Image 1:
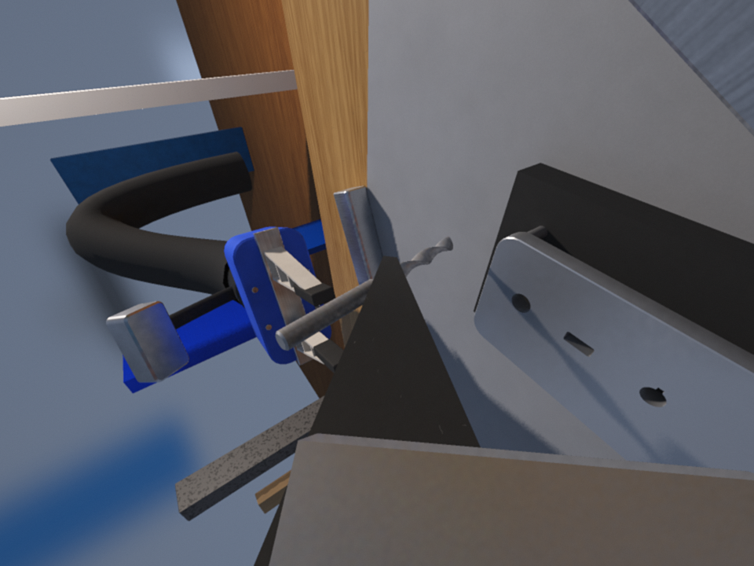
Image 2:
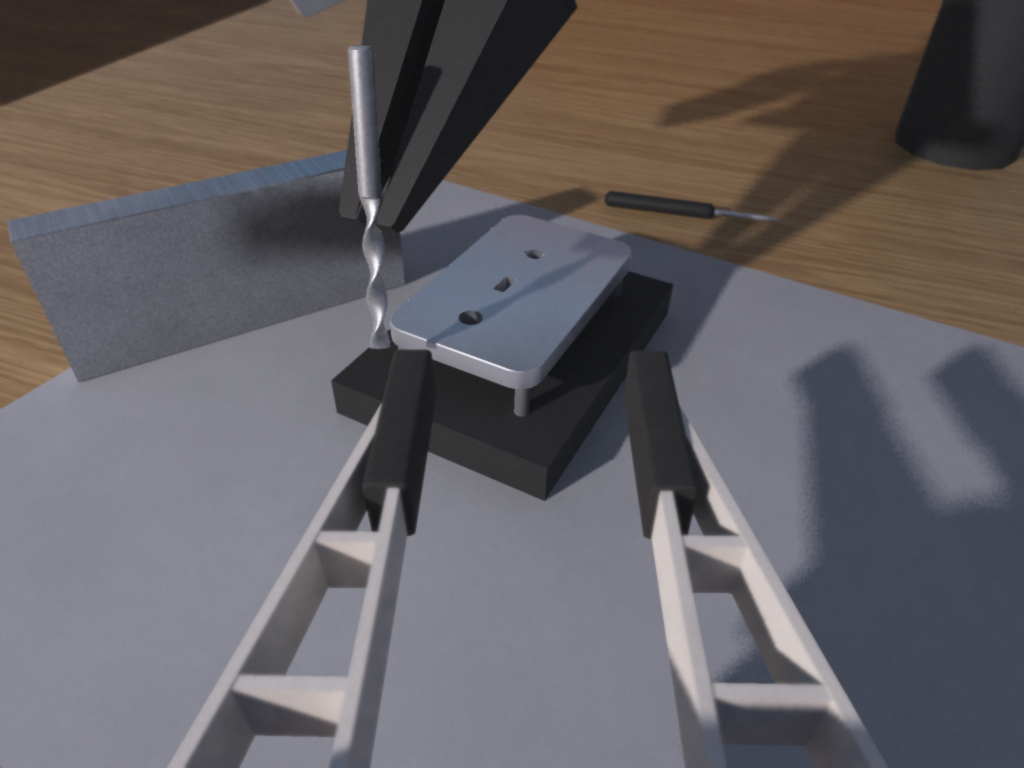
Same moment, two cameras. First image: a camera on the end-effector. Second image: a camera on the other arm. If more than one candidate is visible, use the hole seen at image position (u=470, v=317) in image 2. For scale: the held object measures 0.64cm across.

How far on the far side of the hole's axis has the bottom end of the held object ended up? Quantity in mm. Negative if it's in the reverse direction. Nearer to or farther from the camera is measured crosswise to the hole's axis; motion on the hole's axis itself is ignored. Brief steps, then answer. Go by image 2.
Image 2: leading end at (379, 346), hole at (470, 317)
Image 1: leading end at (449, 243), hole at (520, 303)
Let g be the gap along the axis, d the offset away from image 2's camera, and s the offset to the right in image 2
s ≈ -30.0 mm
In image 2 it looks -8.6 mm out along the axis: 0.81 g + 0.58 d + 0.04 s = -8.6
In image 1 it looks 7.9 mm out along the axis: 0.71 g - 0.6 d + 0.36 s = 7.9
Solving: g = 7.1 mm, d = -22.7 mm
Answer: -22.7
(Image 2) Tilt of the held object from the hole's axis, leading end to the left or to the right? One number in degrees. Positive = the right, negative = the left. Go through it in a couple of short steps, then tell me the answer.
Leading end at (379, 346)
50 mm back along its center line: (369, 184)
If it were straight, that would be at (361, 197)
The difference has a component of 6.3 px to the right
At about 3.75 px/mm, that's 6.3 / 3.75 = 1.7 mm
Its back end leans asin(1.7 / 50) = 2° that way, so its leading end points to the left
Answer: -2
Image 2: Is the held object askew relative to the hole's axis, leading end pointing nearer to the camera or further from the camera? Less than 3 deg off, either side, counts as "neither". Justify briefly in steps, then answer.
If it were straight, the held object would be seen about 53° from end-on
It's seen about 64° from end-on
Its back end leans 64 - 53 = 11° further from the camera, so its leading end points nearer to the camera
Answer: Nearer
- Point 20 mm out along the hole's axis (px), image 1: (487, 324)
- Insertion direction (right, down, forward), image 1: [0.82, -0.38, 0.43]
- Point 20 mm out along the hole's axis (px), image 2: (469, 267)
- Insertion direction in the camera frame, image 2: [-0.02, 0.76, 0.65]
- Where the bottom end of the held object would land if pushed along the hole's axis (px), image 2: (382, 364)
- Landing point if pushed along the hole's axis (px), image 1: (461, 237)
